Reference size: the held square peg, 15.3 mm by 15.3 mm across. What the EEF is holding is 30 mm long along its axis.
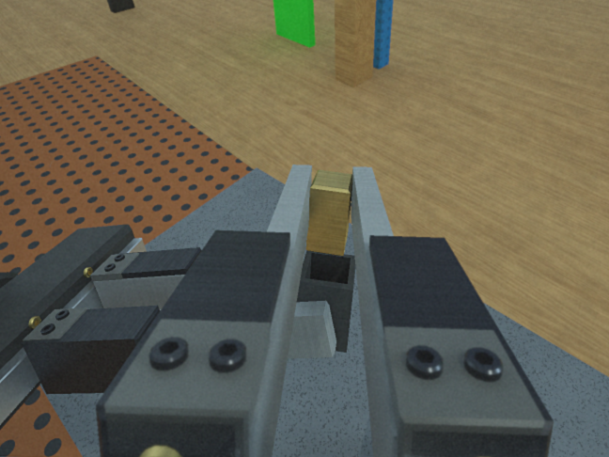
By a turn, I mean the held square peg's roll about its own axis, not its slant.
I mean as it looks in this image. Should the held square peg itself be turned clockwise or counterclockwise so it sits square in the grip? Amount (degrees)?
counterclockwise, 7.5 degrees
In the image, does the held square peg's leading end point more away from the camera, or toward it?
away
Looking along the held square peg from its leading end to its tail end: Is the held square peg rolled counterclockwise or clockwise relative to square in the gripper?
counterclockwise
